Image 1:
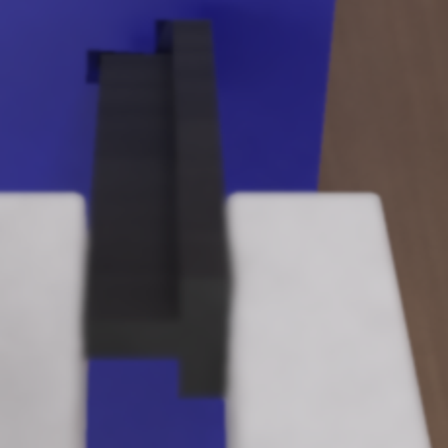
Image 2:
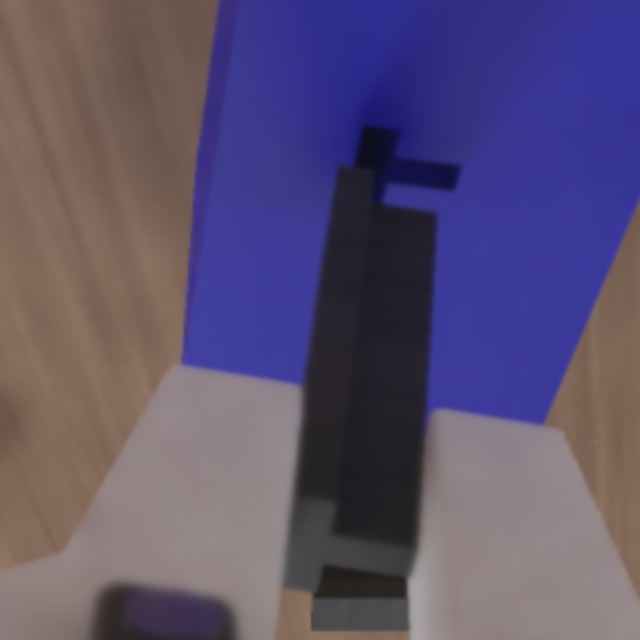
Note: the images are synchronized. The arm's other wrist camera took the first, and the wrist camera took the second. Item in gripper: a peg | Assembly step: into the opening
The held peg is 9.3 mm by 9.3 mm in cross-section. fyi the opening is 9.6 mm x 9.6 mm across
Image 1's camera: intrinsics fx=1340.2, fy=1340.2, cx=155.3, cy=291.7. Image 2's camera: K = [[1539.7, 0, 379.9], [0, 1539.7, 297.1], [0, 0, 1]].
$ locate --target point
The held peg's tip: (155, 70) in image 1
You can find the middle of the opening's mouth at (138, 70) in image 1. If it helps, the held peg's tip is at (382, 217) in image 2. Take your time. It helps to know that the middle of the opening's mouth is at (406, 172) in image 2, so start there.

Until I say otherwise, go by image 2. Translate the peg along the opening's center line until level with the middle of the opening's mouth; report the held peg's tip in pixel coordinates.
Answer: (380, 182)
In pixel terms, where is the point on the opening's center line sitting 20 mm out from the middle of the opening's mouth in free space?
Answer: (417, 339)
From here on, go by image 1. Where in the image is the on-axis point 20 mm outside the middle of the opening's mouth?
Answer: (106, 153)
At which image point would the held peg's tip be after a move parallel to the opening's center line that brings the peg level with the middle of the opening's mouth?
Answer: (161, 54)
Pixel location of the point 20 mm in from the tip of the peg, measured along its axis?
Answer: (155, 186)
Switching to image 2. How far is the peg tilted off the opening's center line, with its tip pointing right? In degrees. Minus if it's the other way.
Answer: 5
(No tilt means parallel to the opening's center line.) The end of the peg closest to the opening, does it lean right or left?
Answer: It leans right.
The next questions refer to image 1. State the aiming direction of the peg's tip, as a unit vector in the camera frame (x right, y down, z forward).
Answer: [0.00, -0.57, 0.82]
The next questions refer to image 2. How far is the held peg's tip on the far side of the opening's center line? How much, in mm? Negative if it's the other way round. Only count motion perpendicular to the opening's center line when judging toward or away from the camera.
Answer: 1
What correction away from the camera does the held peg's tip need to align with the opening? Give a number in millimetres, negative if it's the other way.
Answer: -1
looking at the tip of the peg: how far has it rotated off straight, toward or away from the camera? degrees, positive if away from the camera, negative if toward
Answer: +8°
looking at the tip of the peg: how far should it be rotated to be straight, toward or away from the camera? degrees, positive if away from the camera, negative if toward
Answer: -8°
